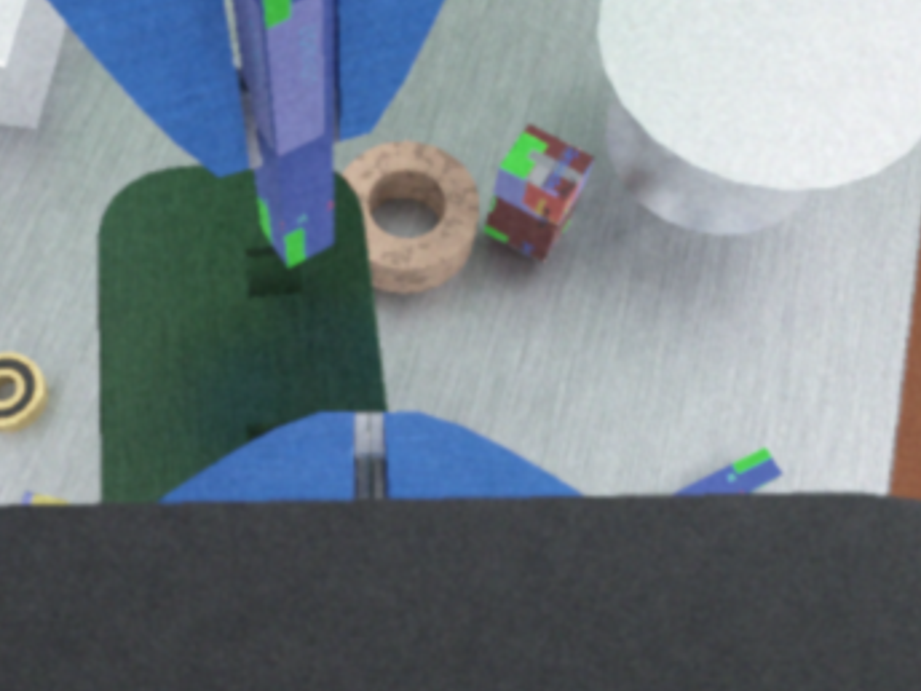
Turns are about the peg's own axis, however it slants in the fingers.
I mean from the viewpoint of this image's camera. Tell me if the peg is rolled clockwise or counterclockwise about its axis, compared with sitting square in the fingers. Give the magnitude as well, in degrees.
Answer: Counterclockwise, 12 degrees

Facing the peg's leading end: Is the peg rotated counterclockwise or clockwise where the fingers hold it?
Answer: Clockwise

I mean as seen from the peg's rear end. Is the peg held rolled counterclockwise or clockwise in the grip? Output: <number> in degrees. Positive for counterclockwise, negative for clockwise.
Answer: +12
